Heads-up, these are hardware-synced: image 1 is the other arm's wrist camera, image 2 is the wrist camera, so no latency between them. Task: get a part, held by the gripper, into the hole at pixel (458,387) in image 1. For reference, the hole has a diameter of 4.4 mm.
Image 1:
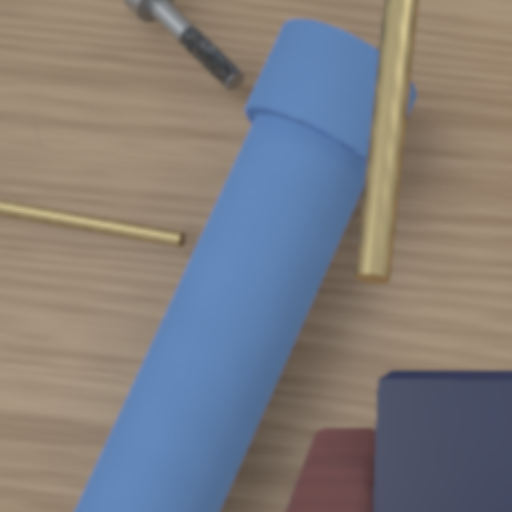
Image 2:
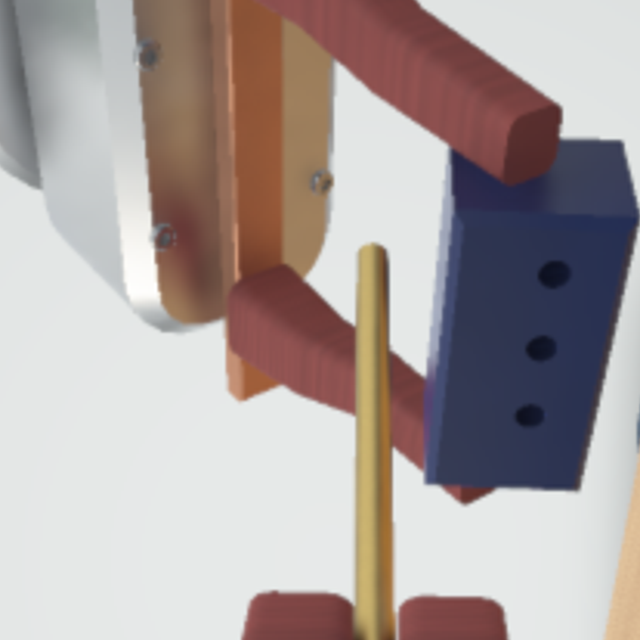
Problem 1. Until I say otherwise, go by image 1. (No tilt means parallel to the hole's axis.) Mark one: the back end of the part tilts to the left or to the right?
right
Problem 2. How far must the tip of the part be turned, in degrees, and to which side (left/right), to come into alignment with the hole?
4 degrees, right
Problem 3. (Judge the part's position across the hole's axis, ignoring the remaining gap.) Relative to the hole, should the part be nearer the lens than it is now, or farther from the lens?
Farther
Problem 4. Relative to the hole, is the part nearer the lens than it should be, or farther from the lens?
Nearer
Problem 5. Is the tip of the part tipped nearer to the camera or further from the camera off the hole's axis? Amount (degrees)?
nearer, 1°
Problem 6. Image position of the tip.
[372, 278]
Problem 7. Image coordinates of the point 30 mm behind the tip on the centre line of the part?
[397, 36]
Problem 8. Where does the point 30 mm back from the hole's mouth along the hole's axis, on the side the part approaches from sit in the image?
[463, 180]
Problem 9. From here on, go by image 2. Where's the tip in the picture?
[372, 256]
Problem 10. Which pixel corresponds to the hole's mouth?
[554, 274]
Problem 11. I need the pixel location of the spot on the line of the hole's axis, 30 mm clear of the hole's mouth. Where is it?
[575, 421]
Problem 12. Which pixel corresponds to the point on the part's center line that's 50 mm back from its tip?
[373, 565]
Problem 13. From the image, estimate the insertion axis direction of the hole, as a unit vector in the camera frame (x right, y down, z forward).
[0.04, -0.72, 0.69]
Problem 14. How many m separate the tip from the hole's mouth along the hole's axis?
0.008 m
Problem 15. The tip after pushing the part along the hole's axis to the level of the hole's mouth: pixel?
[373, 220]
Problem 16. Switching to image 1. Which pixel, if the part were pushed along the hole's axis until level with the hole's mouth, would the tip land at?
[369, 350]
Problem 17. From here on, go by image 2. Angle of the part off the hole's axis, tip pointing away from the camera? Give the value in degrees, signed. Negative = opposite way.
-4
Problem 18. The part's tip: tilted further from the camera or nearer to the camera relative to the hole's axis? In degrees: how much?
nearer, 4°
